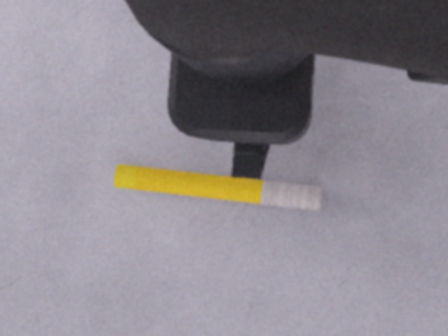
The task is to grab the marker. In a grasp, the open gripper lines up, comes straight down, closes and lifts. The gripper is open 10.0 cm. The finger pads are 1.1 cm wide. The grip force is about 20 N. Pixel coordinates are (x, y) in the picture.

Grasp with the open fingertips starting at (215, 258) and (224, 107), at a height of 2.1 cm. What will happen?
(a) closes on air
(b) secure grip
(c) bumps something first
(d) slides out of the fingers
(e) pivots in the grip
a
